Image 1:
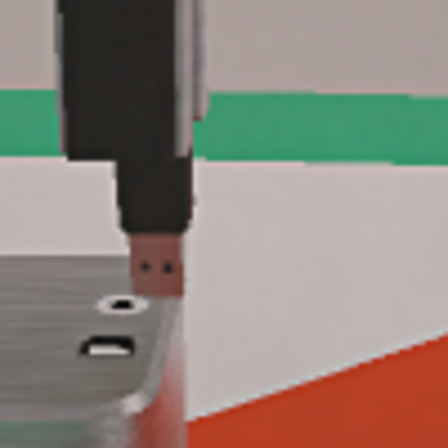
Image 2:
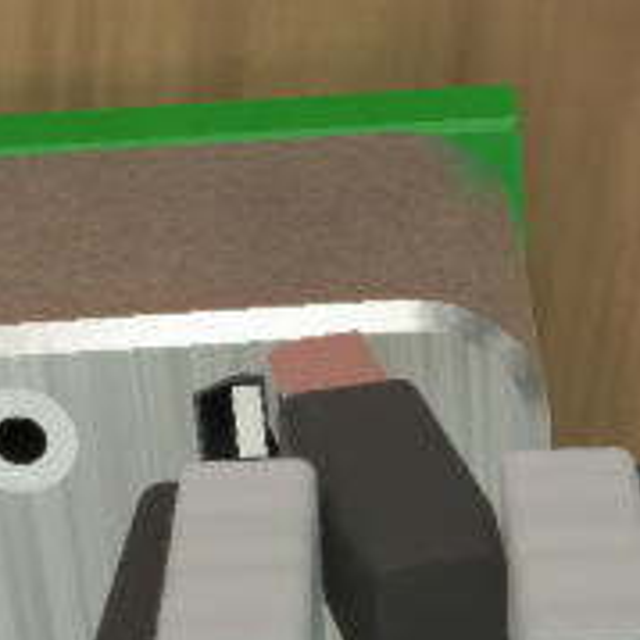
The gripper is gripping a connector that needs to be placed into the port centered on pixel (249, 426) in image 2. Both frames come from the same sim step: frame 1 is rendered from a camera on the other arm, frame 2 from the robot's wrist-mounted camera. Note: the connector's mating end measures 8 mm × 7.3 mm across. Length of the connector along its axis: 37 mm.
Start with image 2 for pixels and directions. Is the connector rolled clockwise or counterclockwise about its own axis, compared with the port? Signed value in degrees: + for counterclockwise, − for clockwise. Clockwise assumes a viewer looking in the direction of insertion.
-2
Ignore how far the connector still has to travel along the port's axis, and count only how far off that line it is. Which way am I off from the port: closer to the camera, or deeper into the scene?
Closer to the camera.
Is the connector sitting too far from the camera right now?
No
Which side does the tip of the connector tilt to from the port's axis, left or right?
left
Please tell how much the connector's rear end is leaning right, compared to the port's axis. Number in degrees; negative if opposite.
13
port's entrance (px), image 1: (108, 346)
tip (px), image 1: (161, 285)
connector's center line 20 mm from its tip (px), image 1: (154, 172)
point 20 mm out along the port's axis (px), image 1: (104, 229)
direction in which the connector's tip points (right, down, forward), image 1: [0.03, 0.85, 0.53]
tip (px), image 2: (313, 382)
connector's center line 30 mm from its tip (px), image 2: (413, 567)
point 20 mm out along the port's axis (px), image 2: (237, 542)
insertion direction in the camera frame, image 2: [-0.05, -0.49, 0.87]
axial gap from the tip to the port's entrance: 13.1 mm
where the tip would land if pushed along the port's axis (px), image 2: (316, 314)
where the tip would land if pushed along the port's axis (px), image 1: (163, 362)
